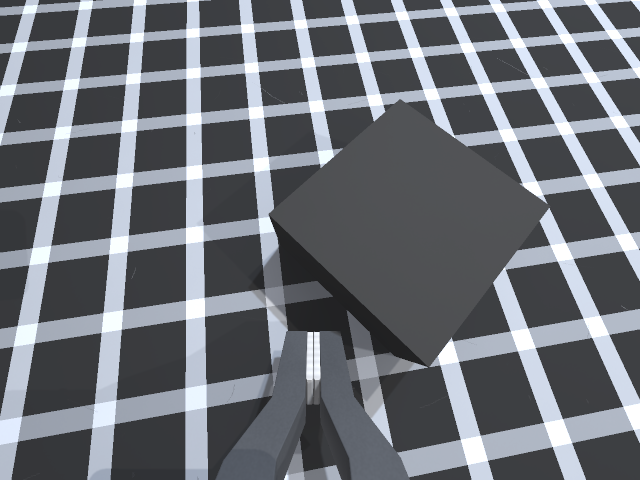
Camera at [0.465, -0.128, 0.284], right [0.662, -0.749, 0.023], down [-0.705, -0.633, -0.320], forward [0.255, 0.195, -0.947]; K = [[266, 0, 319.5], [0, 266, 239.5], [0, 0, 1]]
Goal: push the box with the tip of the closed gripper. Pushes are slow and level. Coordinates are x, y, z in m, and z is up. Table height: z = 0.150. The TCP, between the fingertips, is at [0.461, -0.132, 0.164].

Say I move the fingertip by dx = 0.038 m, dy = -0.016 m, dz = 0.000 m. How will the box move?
It slides, and turns counterclockwise by about 25° (seen from above).
